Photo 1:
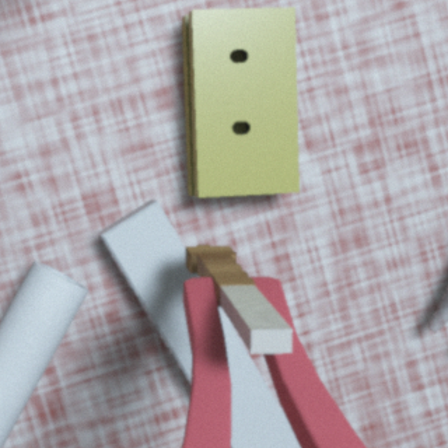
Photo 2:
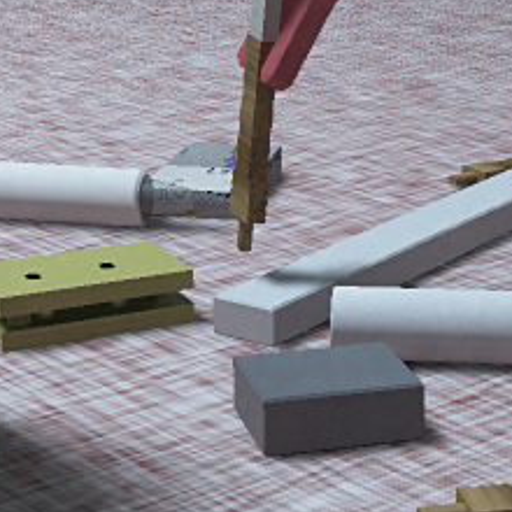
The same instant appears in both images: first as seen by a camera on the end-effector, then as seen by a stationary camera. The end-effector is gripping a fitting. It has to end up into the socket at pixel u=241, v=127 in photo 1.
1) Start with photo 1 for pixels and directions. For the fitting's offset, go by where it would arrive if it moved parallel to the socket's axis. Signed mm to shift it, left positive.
-9.8 mm
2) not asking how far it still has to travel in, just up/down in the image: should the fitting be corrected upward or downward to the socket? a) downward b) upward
b
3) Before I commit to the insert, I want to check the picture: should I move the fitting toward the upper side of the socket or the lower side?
Move it toward the upper side in the picture.
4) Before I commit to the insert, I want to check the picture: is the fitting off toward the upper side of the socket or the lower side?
It's off toward the lower side in the picture.
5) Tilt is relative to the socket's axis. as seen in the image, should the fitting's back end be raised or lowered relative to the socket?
it should be raised.
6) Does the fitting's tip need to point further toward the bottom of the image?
Yes
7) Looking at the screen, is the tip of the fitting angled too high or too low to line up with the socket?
Too high
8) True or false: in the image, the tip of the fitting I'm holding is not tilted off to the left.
True
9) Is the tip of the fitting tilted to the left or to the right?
The tip is tilted to the right.
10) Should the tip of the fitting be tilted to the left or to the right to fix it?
The tip should be tilted to the left.
